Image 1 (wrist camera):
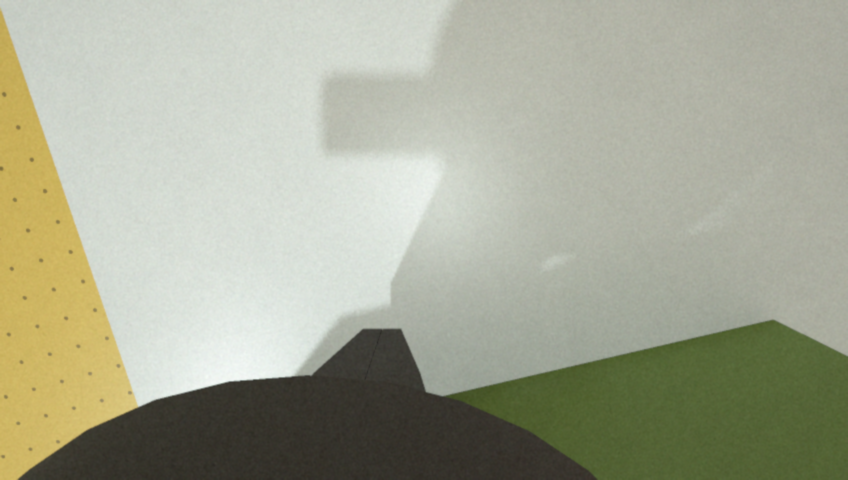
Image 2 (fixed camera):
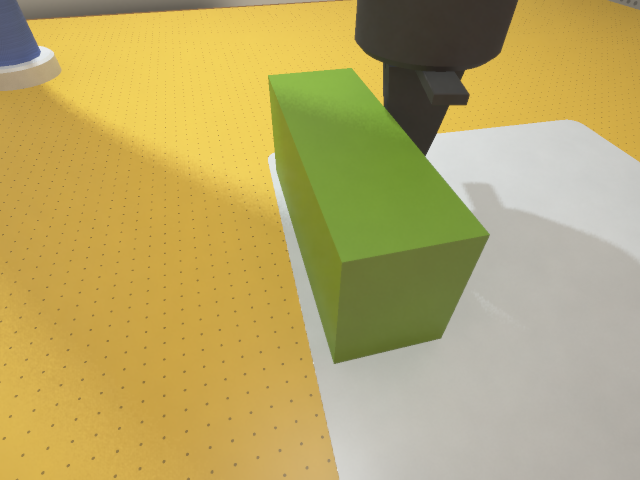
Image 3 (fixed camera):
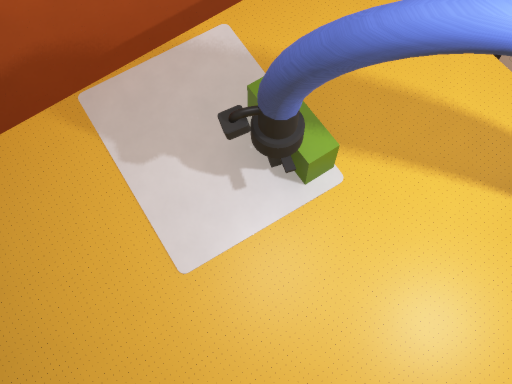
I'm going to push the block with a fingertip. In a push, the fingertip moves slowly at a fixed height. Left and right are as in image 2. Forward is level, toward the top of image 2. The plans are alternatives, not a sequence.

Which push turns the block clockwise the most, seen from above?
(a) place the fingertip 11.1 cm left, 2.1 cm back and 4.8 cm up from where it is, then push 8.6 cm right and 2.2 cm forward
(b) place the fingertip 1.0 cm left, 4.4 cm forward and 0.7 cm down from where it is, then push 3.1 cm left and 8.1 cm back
(a)

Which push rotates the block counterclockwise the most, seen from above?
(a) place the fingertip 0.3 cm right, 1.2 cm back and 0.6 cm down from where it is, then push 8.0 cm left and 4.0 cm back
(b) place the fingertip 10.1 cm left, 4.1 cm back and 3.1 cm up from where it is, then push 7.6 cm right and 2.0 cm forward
(a)

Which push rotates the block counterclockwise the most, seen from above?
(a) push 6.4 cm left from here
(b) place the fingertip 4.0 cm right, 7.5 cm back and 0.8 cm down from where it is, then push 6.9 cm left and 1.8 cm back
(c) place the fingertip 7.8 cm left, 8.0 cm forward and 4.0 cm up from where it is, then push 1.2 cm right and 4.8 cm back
(a)

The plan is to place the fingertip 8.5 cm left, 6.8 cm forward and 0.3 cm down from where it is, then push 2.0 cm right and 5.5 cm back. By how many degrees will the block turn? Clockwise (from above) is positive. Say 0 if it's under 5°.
0

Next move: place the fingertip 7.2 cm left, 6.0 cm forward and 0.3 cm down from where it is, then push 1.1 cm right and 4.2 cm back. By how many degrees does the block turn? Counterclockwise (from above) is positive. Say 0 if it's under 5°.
0

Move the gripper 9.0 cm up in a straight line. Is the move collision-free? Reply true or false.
true

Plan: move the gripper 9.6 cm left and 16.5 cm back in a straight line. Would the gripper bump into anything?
Yes.

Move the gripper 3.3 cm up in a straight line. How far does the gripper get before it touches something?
All the way
